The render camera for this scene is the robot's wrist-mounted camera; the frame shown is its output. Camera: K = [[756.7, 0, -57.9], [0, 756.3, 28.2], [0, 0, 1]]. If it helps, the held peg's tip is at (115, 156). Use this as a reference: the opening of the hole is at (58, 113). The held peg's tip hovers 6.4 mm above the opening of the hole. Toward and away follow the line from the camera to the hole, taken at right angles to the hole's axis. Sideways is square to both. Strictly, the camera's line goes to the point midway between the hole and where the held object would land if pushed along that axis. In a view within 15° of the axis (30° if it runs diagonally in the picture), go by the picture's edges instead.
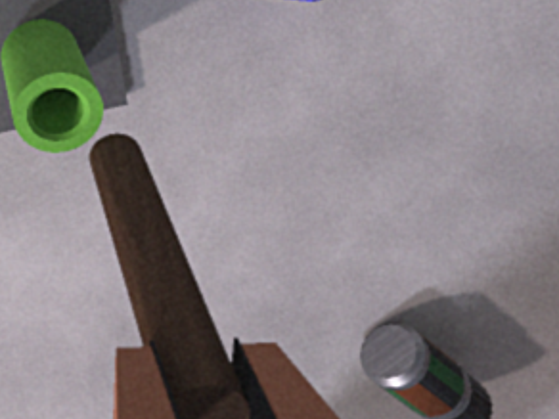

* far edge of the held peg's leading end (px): (122, 176)
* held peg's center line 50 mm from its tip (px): (163, 292)
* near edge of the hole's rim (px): (49, 91)
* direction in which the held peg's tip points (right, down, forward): [0.02, -0.38, 0.92]
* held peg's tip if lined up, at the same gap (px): (62, 125)
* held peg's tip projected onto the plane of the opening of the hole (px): (109, 143)
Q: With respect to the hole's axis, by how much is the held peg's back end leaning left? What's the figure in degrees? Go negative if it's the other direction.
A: 2
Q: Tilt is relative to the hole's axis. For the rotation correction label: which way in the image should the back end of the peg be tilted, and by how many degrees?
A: Right, 2°
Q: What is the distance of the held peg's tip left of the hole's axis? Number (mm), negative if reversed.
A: -10
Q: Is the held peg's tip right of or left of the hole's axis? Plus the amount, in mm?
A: right, 10 mm
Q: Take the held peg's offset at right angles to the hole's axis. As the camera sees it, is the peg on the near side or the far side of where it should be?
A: the far side
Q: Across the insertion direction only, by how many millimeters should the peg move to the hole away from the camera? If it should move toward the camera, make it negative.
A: -14 mm
